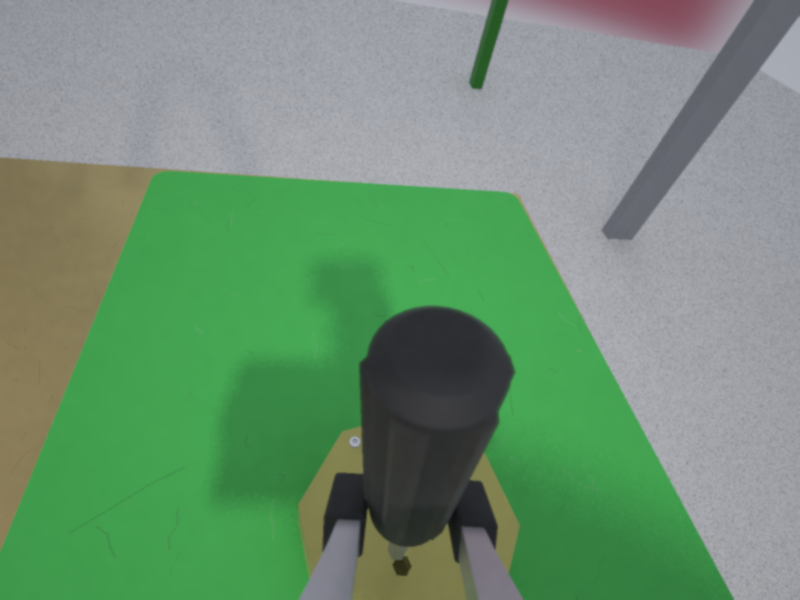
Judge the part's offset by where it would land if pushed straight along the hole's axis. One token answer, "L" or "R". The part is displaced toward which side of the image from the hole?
L
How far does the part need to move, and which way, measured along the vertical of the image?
3.4 mm toward the bottom
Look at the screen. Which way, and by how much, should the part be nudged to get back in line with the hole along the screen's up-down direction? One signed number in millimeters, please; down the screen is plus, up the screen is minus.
+3.4 mm
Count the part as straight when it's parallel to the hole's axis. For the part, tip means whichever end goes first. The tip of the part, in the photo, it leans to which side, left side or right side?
right
